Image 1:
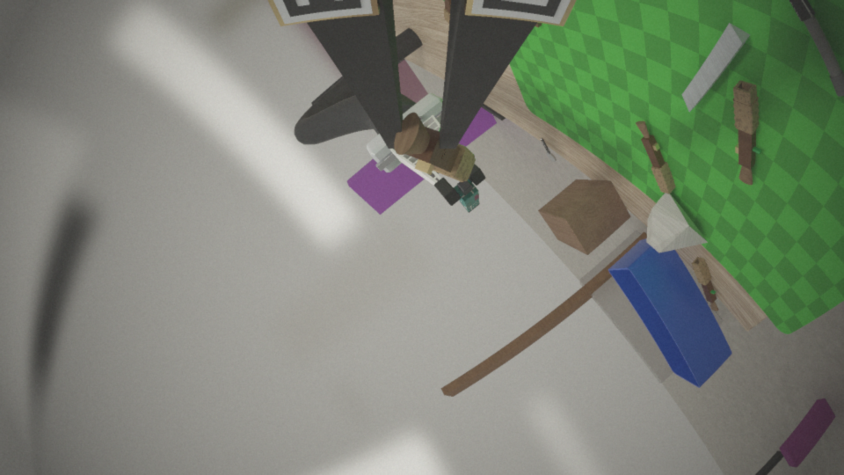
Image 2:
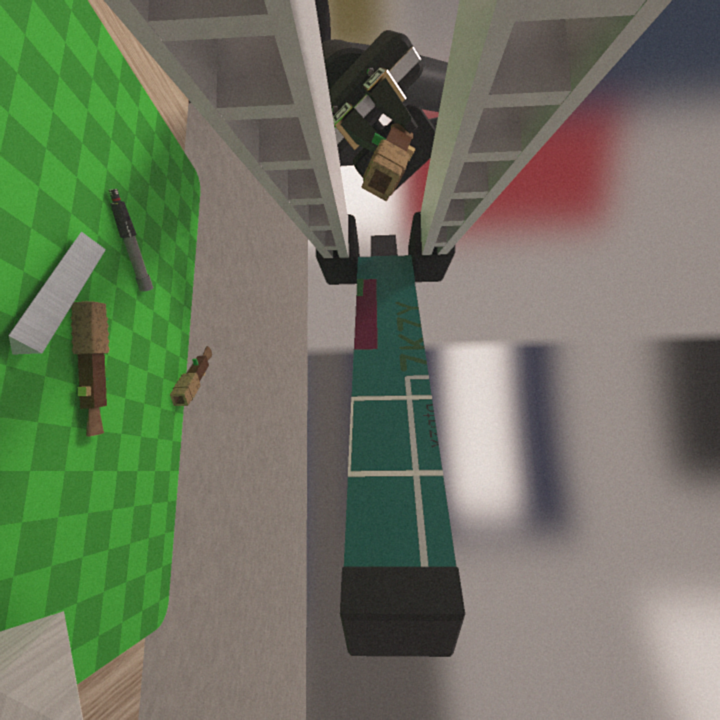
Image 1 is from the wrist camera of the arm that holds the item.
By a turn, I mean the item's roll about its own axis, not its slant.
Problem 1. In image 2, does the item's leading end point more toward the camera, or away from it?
Toward
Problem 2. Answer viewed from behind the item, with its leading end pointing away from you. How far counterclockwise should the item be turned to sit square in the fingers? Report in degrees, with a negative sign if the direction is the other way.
+22.6
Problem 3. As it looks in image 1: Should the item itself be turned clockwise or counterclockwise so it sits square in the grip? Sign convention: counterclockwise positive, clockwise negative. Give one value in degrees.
+22.6
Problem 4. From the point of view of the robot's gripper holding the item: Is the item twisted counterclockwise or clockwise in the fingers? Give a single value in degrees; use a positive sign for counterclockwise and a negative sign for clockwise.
-22.6
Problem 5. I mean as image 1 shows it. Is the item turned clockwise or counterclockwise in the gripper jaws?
Clockwise
